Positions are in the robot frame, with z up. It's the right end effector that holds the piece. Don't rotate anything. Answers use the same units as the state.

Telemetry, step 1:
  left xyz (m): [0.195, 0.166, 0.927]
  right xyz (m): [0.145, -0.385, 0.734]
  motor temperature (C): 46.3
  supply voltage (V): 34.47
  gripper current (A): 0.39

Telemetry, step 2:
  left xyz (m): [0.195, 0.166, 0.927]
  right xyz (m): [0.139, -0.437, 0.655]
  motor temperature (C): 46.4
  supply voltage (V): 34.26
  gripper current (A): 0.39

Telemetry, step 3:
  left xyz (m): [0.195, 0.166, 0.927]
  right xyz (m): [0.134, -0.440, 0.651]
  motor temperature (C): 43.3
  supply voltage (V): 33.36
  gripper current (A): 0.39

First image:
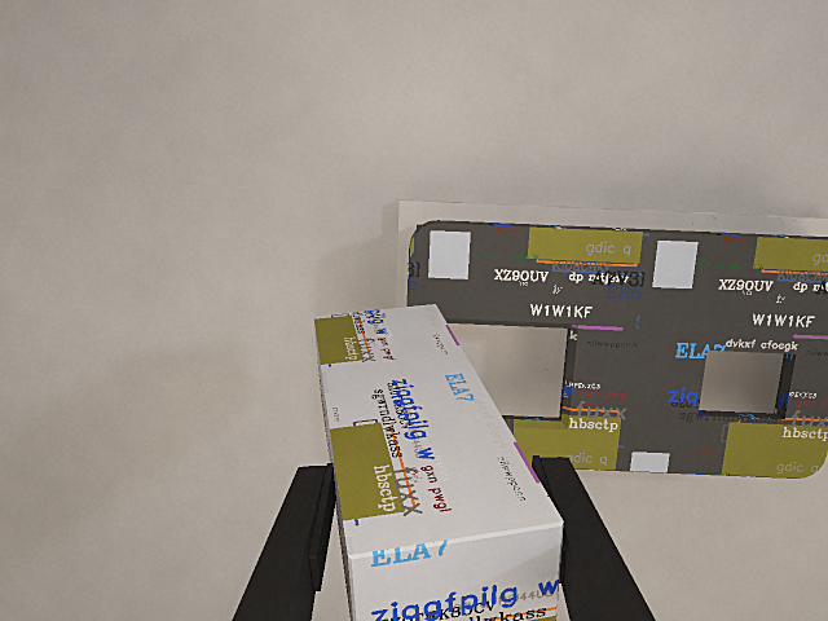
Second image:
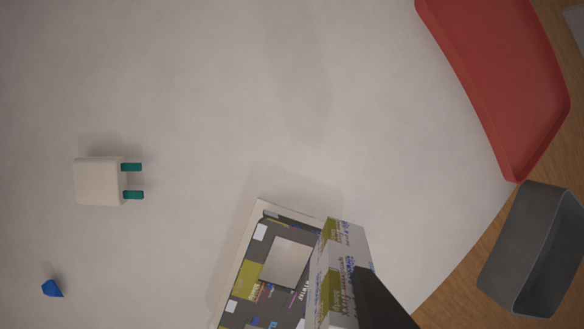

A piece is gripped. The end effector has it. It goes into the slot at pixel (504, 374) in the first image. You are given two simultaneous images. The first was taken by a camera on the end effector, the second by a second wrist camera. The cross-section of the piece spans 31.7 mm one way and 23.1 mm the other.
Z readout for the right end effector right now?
0.651
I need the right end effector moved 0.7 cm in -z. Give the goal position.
[0.134, -0.440, 0.644]
